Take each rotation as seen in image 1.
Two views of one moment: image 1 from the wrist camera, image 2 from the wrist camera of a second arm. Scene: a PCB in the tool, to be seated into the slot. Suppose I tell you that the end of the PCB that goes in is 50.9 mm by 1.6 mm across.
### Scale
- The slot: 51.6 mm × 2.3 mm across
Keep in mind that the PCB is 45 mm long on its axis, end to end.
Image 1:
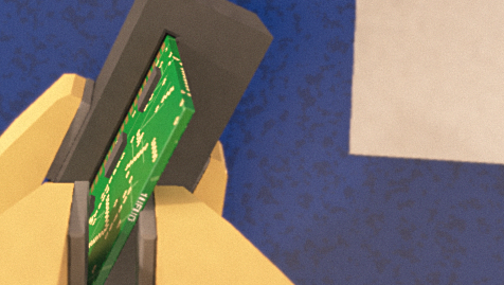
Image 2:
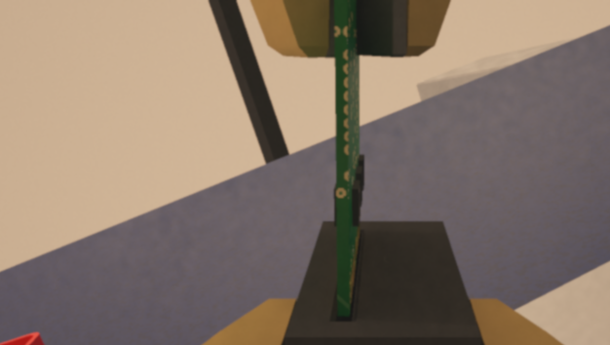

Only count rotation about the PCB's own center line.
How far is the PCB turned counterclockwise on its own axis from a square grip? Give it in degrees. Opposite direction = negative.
-24.0
